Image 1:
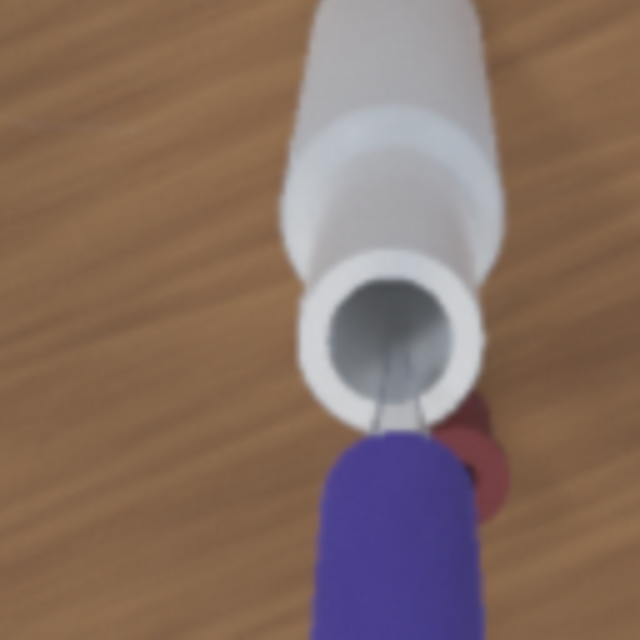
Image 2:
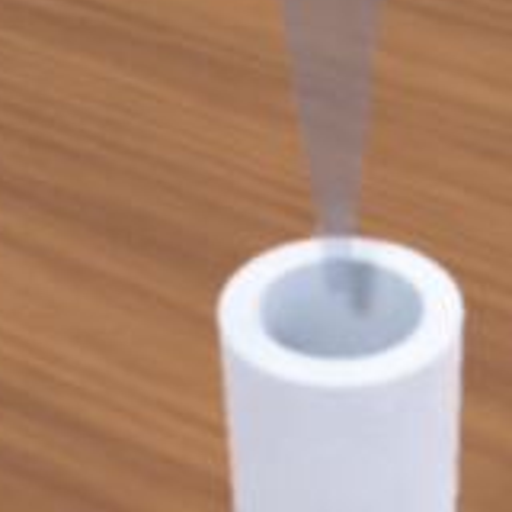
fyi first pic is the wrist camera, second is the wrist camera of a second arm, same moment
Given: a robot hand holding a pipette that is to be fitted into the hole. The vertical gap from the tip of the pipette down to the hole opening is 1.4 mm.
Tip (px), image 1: (398, 349)
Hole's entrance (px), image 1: (390, 340)
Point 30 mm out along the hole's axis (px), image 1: (387, 486)
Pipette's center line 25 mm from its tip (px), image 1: (398, 469)
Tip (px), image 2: (336, 286)
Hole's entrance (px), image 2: (340, 308)
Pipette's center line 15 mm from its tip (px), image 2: (332, 118)
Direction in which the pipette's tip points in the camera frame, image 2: [-0.01, 0.70, 0.71]
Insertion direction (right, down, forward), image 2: [-0.01, 0.70, 0.71]
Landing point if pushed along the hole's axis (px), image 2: (337, 301)
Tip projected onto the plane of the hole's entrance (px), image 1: (398, 343)
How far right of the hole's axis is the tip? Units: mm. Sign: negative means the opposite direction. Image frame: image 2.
0
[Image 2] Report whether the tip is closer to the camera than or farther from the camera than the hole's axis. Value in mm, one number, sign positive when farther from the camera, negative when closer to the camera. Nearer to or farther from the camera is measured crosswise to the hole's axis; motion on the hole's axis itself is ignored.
1
